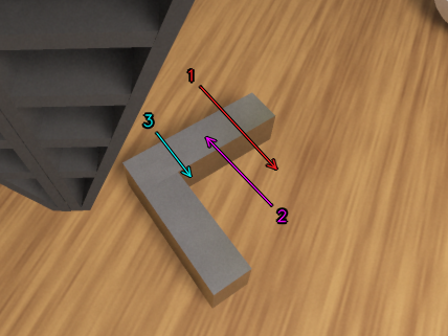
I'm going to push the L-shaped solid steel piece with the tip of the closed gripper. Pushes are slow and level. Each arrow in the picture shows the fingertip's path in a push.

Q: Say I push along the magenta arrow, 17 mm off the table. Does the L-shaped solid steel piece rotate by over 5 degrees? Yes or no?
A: Yes
